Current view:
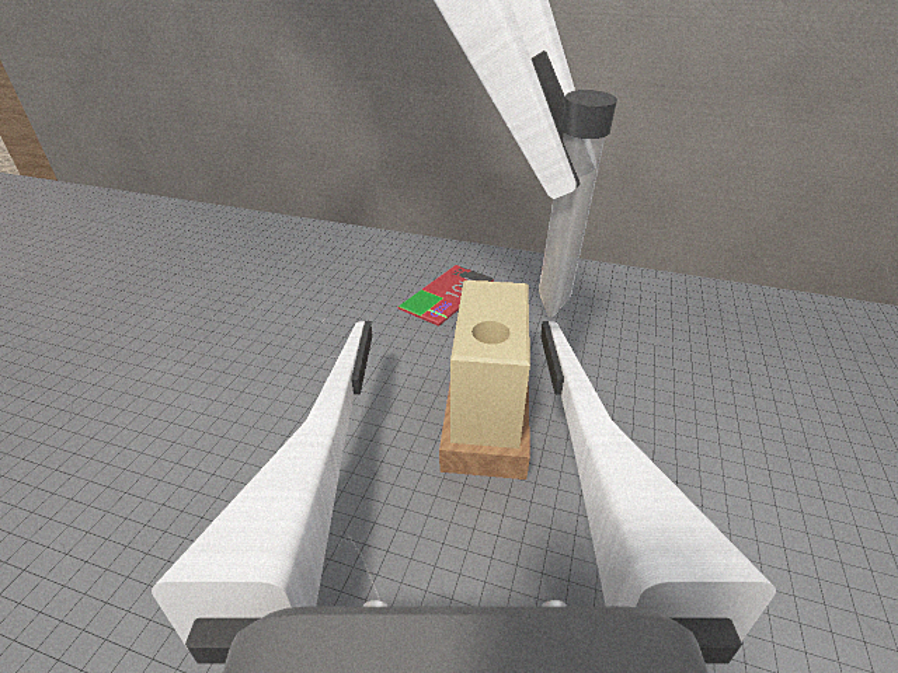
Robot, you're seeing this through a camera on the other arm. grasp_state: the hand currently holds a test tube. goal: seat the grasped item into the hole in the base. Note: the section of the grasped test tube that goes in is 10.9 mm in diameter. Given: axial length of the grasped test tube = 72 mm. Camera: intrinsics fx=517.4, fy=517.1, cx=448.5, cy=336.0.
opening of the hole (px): [490, 332]
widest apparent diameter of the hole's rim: 38 px
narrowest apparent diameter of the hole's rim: 23 px
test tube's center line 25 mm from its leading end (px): [562, 253]
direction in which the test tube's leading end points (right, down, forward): [-0.01, 0.74, 0.67]
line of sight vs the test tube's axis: 51°
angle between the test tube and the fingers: 36°
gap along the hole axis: 0.2 mm
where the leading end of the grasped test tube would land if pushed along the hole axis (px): [550, 314]

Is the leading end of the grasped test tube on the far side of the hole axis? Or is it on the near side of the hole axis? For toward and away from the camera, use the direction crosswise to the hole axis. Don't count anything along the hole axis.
far side

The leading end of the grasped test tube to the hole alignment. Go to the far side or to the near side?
near side

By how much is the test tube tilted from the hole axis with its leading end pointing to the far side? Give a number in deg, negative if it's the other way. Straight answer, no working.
+4

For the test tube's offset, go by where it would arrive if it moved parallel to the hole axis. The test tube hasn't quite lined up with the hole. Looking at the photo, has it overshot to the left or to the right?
It has overshot to the right.

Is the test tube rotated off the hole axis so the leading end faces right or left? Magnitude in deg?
1° left

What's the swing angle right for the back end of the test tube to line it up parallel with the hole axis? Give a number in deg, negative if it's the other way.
-1
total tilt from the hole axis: 4°
